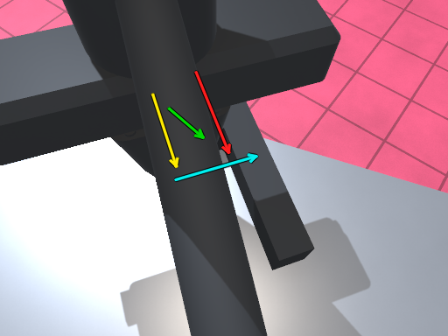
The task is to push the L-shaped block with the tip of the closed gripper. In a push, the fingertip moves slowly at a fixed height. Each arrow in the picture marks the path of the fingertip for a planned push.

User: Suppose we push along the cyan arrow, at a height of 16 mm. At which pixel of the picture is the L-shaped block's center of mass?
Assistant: (236, 165)

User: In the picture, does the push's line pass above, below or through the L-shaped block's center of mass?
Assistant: Through it

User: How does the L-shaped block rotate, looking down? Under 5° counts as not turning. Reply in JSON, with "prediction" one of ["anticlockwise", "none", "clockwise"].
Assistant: {"prediction": "none"}
